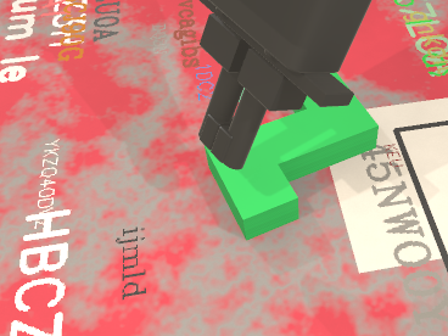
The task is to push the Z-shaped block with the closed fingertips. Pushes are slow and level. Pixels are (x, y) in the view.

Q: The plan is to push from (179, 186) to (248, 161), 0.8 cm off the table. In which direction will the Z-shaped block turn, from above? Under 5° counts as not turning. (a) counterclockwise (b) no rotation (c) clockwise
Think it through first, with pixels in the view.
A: In the view, it goes mostly right.
The center of mass is at (293, 146).
The push's line passes through the center of mass.
Pushing right, through the center of mass, slides it with almost no turn.
Answer: b
